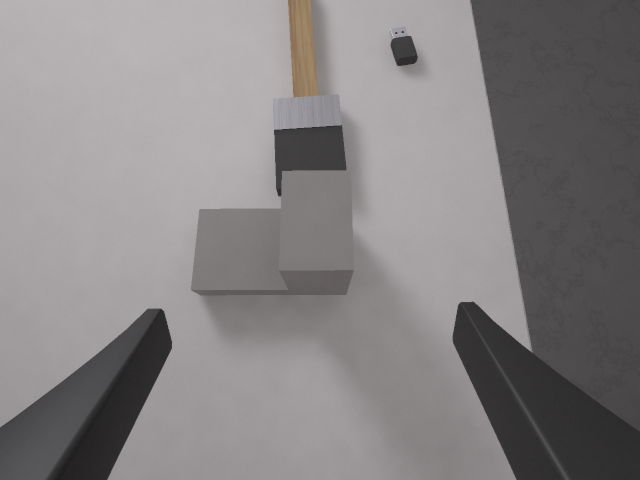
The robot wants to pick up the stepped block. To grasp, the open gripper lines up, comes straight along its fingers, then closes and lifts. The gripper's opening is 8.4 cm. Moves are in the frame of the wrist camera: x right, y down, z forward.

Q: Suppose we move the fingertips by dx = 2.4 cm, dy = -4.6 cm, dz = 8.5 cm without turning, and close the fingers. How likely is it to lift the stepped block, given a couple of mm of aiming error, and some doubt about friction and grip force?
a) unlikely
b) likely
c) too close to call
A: c
